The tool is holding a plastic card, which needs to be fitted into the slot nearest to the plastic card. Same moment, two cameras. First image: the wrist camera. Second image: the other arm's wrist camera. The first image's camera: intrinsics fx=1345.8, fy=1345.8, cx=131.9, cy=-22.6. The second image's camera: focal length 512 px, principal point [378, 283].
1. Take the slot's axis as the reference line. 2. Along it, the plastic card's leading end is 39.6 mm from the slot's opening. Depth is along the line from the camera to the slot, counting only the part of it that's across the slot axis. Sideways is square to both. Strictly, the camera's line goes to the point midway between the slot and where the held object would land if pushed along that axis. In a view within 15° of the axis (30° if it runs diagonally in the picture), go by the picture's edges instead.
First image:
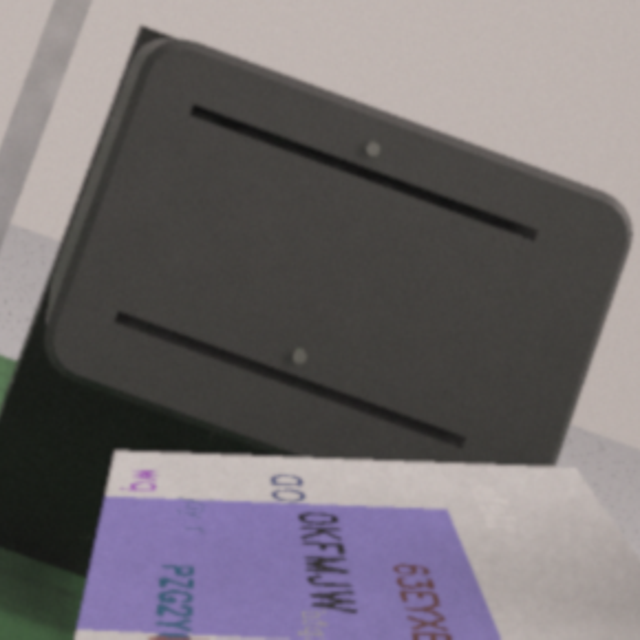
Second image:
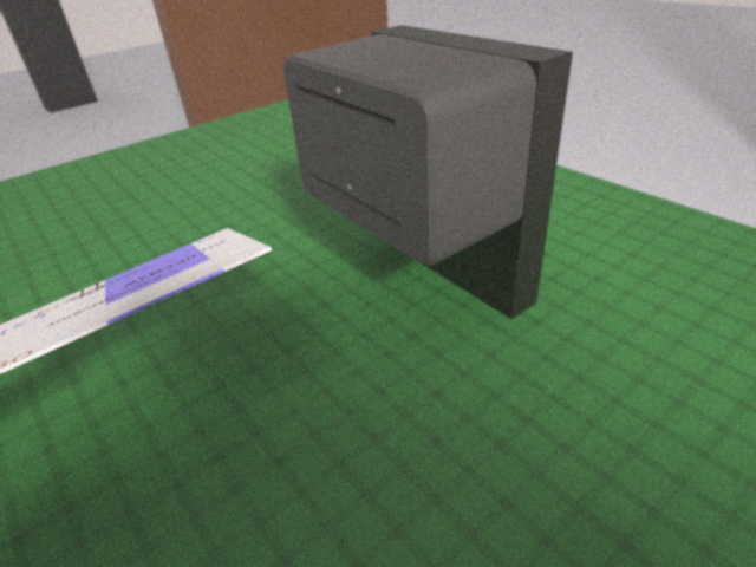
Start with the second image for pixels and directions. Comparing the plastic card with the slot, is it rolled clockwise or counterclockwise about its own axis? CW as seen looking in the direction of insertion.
Counterclockwise

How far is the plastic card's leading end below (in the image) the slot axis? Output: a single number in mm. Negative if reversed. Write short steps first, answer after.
Tip at [246, 237], slot at [350, 197]
Gap along the axis ≈ 39.6 mm
Pushed straight in, it lands at [350, 196]
Its miss has a component of 1.0 px up in the image
Scale that way ≈ 2.92 px/mm
Offset = 1.0 / 2.92 = 0.3 mm
Answer: -0.3

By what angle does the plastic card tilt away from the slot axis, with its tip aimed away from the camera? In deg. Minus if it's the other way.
-6
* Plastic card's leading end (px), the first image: [342, 462]
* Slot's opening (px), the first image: [290, 380]
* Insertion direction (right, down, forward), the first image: [-0.04, 0.04, 1.00]
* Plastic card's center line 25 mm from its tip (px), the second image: [168, 271]
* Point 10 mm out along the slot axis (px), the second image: [326, 206]
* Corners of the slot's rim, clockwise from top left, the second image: [310, 172], [399, 222], [399, 227], [310, 176]
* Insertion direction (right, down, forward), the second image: [0.79, -0.40, 0.46]
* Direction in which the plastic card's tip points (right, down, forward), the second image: [0.83, -0.43, 0.35]
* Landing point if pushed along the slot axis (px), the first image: [291, 377]
